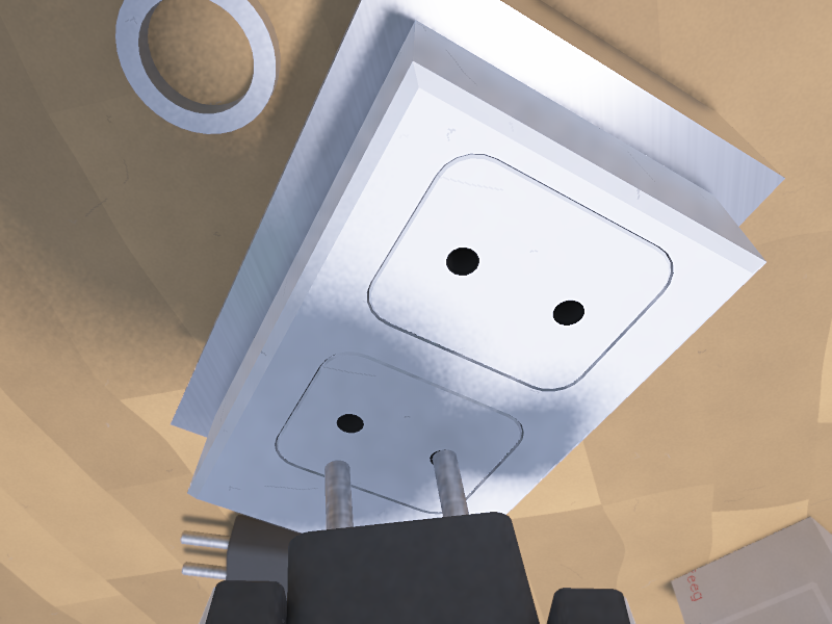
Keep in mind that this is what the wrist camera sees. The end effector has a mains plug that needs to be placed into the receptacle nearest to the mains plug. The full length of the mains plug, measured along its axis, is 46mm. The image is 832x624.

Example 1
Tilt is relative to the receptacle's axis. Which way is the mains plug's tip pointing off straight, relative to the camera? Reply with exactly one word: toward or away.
toward

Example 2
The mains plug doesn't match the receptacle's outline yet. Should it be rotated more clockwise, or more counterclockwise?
It should be rotated more clockwise.

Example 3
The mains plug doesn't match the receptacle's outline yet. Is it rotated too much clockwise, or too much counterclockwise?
It's rotated too much counterclockwise.

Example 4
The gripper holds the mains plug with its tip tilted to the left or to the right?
The tip is tilted to the left.

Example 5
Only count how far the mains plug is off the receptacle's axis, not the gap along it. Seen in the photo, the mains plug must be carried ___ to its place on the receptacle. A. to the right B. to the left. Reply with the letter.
A
